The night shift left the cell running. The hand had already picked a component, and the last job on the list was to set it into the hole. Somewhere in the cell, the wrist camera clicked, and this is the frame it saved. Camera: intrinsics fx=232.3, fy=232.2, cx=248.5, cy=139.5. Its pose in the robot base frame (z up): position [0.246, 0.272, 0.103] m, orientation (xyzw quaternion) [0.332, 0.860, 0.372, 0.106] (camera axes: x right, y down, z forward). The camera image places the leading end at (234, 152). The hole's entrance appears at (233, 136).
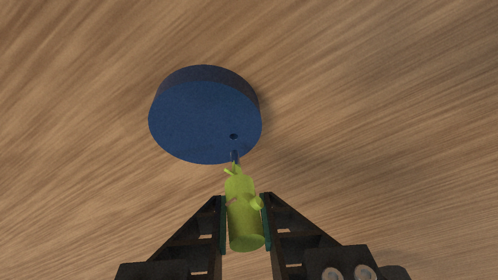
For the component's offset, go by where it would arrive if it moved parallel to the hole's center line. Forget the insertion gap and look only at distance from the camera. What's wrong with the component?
Too far from the camera.
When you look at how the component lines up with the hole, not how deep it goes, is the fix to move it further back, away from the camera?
No
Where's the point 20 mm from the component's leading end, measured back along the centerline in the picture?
(238, 182)
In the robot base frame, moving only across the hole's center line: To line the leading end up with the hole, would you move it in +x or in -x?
-x
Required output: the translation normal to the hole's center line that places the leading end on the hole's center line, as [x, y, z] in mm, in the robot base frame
[-1.9, -2.2, 0.0]
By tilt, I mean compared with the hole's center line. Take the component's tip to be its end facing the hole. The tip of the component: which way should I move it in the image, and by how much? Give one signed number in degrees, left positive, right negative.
-5°
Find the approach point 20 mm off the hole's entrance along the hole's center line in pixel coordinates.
(234, 166)
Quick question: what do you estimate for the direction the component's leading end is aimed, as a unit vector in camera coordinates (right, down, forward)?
[-0.15, -0.63, 0.76]
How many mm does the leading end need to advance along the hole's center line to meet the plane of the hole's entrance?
8.7 mm
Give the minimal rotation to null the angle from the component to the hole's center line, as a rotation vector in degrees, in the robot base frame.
[-1, 7, 0]
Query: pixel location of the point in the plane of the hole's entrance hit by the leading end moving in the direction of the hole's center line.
(234, 140)
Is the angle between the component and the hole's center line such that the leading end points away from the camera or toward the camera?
away
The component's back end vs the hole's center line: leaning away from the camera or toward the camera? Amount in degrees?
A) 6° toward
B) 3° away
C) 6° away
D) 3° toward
A
